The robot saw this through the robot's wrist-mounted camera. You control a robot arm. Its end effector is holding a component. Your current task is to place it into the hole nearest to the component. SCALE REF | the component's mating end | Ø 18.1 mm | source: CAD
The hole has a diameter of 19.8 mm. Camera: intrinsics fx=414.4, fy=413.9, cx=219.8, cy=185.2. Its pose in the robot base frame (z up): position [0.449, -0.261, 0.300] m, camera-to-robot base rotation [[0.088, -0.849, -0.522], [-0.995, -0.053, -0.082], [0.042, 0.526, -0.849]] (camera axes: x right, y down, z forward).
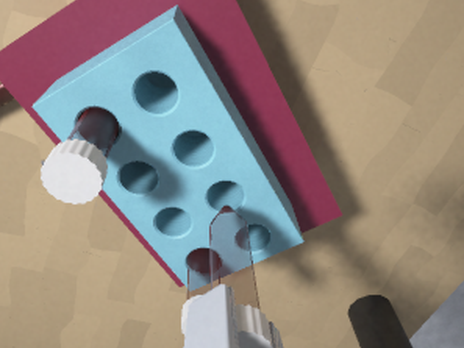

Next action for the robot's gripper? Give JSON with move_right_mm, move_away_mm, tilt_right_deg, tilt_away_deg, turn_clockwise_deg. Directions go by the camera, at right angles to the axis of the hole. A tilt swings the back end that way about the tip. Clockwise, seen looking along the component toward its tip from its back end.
{"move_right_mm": 0.1, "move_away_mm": -0.1, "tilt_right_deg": 0, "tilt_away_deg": 0, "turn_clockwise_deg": 0}

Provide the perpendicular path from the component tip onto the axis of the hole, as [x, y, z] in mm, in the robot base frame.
[0.1, -0.1, 0.0]

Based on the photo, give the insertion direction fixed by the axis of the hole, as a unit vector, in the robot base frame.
[0.00, 0.00, -1.00]
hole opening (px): (225,197)
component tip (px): (226,208)
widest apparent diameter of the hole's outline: 37 px
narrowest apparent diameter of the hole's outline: 31 px
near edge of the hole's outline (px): (224,182)
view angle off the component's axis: 35°
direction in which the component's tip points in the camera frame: [-0.04, -0.52, 0.85]
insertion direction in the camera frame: [-0.04, -0.53, 0.85]
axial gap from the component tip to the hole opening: 9.8 mm
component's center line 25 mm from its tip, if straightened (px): (229,240)
